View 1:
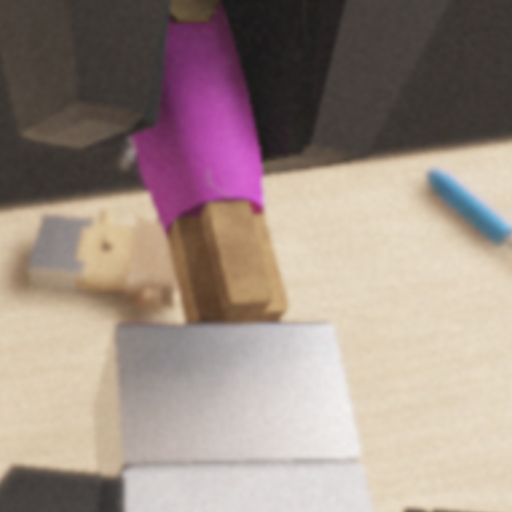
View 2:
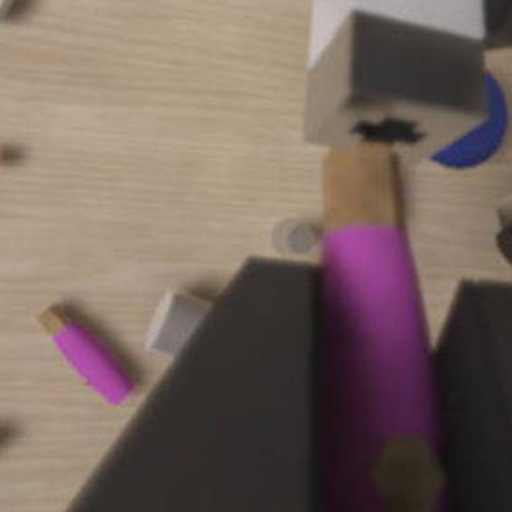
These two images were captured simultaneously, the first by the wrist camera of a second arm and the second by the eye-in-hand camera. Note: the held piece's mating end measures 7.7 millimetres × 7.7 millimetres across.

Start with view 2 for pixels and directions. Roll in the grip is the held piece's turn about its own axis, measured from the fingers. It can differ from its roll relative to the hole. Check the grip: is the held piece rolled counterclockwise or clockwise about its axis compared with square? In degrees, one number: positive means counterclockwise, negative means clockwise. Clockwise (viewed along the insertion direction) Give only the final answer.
-11

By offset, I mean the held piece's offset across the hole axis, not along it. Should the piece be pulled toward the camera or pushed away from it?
pushed

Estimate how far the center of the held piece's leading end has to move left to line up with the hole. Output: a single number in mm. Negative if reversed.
-3

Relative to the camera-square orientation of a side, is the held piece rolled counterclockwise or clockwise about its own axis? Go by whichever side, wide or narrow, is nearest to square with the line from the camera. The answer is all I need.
clockwise

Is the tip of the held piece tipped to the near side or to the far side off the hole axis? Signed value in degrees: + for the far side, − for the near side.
-1
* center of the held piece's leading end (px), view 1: (238, 321)
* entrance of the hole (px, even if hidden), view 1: (201, 363)
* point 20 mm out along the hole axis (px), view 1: (175, 155)
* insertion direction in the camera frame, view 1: [0.05, 0.85, -0.52]
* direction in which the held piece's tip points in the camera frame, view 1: [0.14, 0.86, -0.49]
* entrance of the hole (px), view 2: (387, 133)
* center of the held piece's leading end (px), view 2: (359, 155)
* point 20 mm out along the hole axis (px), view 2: (384, 321)
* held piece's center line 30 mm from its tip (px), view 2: (379, 483)
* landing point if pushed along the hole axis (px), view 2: (360, 126)
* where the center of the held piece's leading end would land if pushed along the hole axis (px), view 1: (244, 361)
